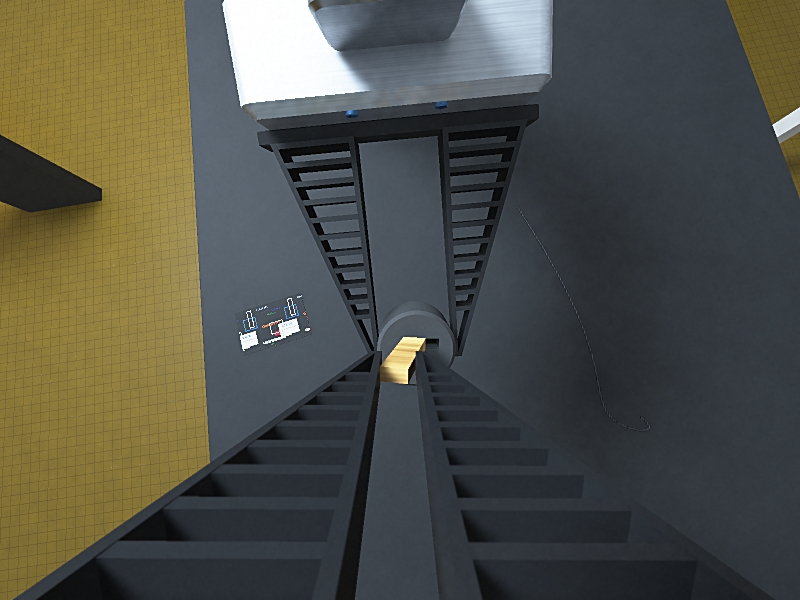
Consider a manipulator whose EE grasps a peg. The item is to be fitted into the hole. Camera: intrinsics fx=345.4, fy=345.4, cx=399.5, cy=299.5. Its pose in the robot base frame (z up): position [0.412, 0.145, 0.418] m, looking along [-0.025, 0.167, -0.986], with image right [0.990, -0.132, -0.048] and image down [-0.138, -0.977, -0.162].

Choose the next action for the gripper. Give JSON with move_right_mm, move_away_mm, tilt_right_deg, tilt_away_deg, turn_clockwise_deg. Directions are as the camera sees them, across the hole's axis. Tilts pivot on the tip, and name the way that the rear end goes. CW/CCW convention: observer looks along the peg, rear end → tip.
{"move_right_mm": 6.0, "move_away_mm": 3.8, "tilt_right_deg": 12, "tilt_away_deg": 4, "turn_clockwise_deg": 0}

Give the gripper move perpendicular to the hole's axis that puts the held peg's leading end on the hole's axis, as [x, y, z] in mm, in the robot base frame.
[6.2, -3.2, -1.2]

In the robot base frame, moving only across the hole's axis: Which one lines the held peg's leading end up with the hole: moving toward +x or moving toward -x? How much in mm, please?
6.2 mm +x

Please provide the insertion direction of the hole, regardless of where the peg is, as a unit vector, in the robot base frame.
[0.00, 0.35, -0.94]

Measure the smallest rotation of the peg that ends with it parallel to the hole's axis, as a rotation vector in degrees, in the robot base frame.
[3, 12, 4]

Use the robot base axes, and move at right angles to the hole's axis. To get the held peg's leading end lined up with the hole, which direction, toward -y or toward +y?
-y
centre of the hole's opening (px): [428, 344]
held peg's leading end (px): [414, 343]
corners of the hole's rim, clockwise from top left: [417, 338], [439, 338], [438, 350], [417, 350]
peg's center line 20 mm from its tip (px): [405, 357]
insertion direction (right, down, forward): [0.00, -0.19, 0.98]
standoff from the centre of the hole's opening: 6.2 mm
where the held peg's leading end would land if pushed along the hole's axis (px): [413, 339]
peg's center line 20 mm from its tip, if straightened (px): [416, 359]
